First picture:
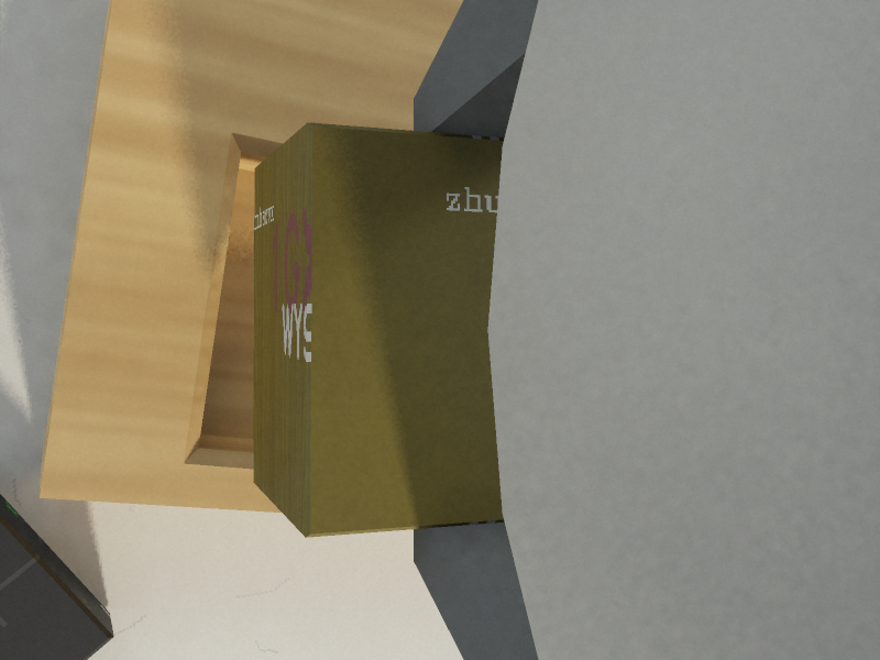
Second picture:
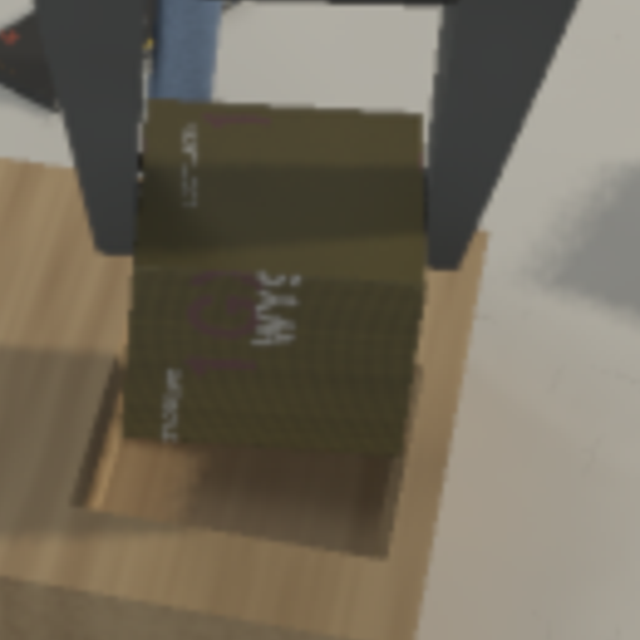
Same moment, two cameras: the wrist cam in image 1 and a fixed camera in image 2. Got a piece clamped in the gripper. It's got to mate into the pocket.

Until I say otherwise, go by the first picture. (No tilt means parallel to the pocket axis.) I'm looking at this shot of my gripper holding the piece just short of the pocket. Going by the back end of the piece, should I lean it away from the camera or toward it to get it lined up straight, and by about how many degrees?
Away from the camera, 2°
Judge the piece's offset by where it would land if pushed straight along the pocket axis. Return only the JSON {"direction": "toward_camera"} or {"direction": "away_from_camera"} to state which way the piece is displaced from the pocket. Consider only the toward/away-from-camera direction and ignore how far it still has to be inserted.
{"direction": "away_from_camera"}
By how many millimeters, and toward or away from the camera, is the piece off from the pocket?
0.7 mm away from the camera.
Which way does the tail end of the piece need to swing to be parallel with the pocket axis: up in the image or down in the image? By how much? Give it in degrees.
down, 1°
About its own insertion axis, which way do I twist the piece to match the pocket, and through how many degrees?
Clockwise, through 8 degrees.
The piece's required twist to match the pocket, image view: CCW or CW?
CW
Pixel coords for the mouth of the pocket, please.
[365, 320]
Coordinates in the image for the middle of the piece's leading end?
[402, 326]
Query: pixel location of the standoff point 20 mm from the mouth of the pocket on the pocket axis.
[415, 325]
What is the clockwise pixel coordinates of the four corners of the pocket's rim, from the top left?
[243, 150], [511, 205], [474, 473], [200, 450]
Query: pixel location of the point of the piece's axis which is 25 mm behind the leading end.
[475, 329]
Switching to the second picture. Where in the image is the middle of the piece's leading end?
[262, 359]
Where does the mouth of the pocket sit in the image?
[250, 434]
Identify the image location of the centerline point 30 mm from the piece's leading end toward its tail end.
[280, 193]
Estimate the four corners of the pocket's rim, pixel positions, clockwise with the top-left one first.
[137, 328], [409, 372], [374, 549], [85, 498]
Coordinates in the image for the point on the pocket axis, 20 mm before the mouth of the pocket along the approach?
[264, 326]
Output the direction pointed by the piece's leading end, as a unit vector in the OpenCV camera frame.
[0.05, 0.72, 0.69]
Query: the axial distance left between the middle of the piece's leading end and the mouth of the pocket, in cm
1.36 cm
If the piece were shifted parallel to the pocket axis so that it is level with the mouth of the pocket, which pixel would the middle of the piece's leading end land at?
[253, 431]
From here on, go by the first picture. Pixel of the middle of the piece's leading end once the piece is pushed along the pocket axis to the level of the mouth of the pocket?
[369, 322]
